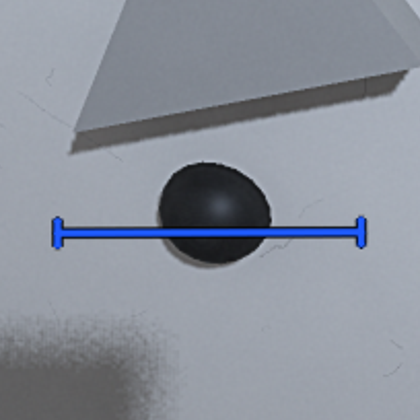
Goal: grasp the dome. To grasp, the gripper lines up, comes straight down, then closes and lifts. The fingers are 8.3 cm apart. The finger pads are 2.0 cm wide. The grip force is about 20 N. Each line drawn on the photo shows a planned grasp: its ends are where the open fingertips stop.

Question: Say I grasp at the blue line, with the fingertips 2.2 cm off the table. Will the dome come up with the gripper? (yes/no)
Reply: no
